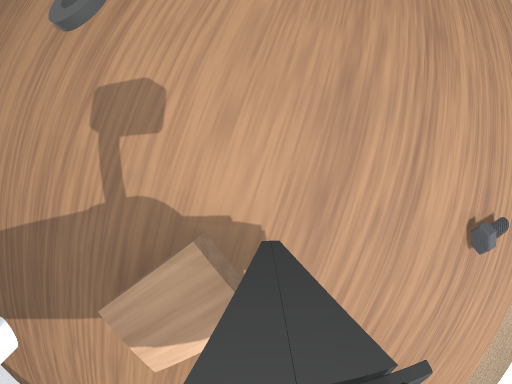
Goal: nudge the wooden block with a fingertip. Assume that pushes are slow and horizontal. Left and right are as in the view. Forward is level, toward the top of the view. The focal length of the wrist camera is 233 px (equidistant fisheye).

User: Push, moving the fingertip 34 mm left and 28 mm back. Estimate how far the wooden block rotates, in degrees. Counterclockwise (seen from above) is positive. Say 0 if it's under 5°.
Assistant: 0

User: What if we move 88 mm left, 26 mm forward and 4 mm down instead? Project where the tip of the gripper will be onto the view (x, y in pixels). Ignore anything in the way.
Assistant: [123, 194]
